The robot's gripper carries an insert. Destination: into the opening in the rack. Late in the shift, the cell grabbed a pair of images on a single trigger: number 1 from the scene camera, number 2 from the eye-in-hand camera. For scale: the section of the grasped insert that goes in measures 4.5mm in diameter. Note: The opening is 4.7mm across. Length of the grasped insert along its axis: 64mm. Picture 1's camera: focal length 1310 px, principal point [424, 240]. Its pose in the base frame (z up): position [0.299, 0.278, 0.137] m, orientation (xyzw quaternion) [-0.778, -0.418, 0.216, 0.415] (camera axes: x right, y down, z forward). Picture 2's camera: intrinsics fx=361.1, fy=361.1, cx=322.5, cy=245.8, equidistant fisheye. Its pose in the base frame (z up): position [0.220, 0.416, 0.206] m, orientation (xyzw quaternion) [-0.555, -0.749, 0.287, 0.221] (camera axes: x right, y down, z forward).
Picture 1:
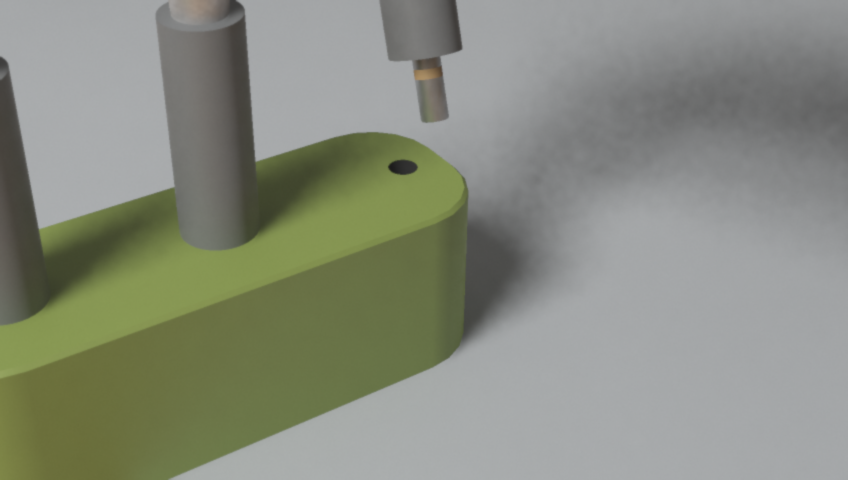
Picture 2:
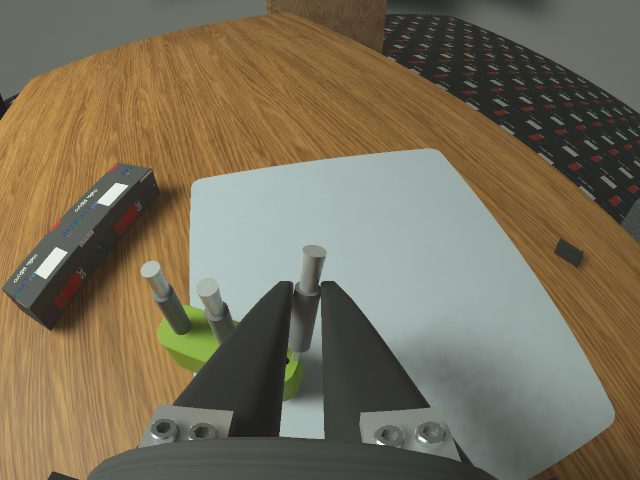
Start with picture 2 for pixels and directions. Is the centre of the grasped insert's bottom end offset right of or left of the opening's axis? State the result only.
right
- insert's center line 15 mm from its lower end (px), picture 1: [421, 25]
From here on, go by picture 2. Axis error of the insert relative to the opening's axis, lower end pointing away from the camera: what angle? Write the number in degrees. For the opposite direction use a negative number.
-18
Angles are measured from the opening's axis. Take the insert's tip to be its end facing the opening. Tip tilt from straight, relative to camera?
18° toward the camera.
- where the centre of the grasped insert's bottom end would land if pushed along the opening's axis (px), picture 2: [296, 363]
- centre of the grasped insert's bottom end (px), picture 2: [296, 358]
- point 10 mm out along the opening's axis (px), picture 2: [283, 353]
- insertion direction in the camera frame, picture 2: [-0.01, 0.68, 0.74]
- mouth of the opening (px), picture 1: [402, 167]
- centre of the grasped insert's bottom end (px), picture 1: [435, 119]
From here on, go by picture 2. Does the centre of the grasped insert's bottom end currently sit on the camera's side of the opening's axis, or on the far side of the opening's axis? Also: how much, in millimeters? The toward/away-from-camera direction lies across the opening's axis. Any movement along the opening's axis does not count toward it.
camera's side, 3 mm
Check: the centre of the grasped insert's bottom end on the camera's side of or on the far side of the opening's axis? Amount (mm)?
camera's side, 3 mm
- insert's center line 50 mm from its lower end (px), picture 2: [309, 278]
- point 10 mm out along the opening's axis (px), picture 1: [403, 111]
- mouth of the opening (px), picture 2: [285, 361]
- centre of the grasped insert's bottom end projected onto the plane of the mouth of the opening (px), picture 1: [434, 154]
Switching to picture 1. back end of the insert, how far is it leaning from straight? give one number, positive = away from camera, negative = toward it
+19°
